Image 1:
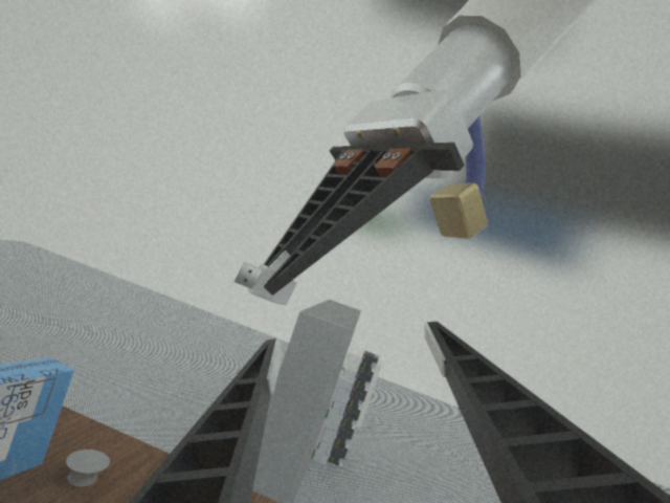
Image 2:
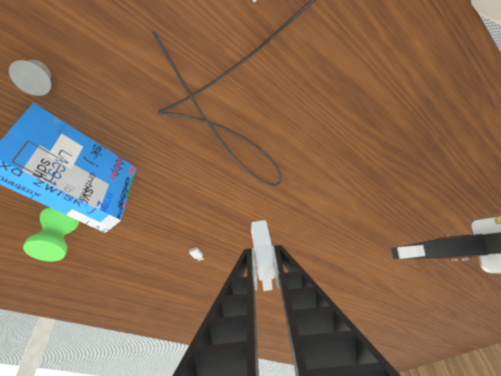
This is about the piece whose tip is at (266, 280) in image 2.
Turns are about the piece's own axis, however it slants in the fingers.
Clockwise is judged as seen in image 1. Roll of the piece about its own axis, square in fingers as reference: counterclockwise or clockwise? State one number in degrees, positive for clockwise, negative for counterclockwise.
4
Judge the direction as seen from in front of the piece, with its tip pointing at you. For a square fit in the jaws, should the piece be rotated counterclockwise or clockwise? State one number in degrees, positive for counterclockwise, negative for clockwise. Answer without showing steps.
4
